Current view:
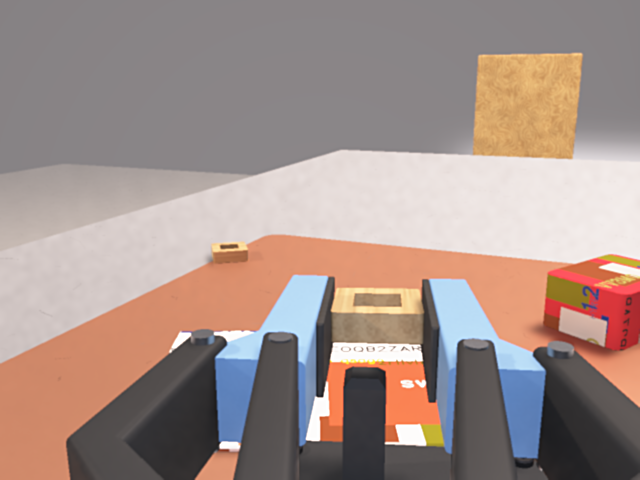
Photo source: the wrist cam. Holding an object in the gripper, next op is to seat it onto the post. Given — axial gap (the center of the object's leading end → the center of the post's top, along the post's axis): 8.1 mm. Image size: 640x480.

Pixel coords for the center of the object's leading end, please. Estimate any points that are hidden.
(377, 329)
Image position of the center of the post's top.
(365, 372)
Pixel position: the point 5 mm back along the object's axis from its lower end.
(377, 310)
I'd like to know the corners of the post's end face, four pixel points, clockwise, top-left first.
(352, 366), (378, 367), (378, 379), (351, 378)
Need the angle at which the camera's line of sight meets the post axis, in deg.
64°
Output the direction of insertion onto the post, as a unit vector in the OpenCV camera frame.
[0.00, 0.97, 0.25]
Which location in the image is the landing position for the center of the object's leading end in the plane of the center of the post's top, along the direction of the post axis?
(376, 357)
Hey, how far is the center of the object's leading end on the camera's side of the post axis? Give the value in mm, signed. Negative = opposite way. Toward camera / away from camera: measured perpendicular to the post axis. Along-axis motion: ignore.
-9.0
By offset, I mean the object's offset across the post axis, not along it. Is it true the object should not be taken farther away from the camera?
Yes
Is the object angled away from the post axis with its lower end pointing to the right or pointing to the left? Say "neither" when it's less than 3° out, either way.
neither
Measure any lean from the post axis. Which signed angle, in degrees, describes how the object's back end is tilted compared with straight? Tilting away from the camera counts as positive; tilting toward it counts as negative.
+3°
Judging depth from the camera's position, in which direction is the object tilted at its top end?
Away from the camera's position
